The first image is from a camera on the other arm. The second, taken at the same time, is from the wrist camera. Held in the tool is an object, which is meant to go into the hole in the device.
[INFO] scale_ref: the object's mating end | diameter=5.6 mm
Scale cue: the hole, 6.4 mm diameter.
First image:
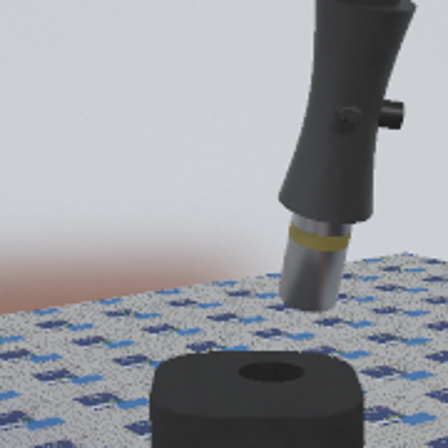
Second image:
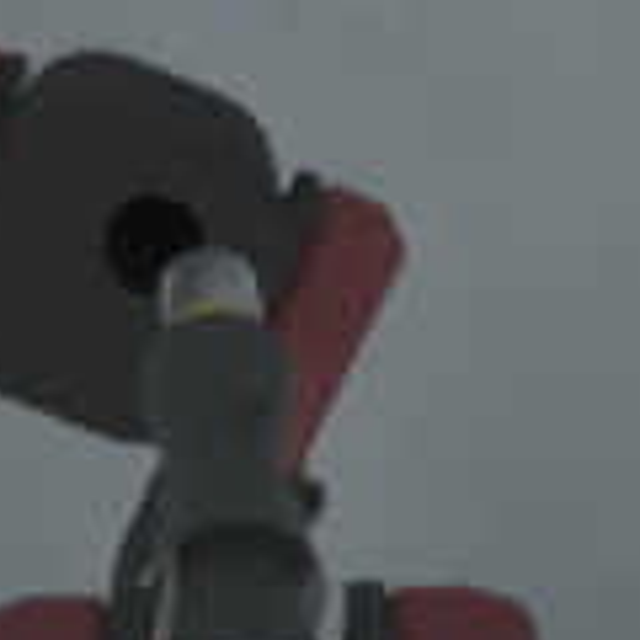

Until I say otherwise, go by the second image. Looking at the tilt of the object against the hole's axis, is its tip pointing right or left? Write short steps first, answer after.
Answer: Tip at (208, 287)
30 mm back along its center line: (239, 617)
If it were straight, that would be at (217, 450)
The difference has a component of 22.9 px right
At about 21.69 px/mm, that's 22.9 / 21.69 = 1.1 mm
Its rear end leans asin(1.1 / 30) = 2° that way, so its tip points left
=> left
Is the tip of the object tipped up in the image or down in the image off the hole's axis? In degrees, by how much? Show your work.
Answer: Tip at (208, 287)
30 mm back along its center line: (239, 617)
If it were straight, that would be at (217, 450)
The difference has a component of 176.2 px down in the image
At about 20.79 px/mm, that's 176.2 / 20.79 = 8.5 mm
Its rear end leans asin(8.5 / 30) = 16° that way, so its tip points up in the image
=> up, 16 deg
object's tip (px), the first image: (306, 298)
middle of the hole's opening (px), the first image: (271, 371)
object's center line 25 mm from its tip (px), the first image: (357, 38)
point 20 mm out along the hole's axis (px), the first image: (272, 160)
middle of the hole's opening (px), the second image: (153, 245)
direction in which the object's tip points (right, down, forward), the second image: [-0.05, -0.42, 0.90]
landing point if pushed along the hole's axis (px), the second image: (206, 259)
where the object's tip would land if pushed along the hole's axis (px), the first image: (306, 370)
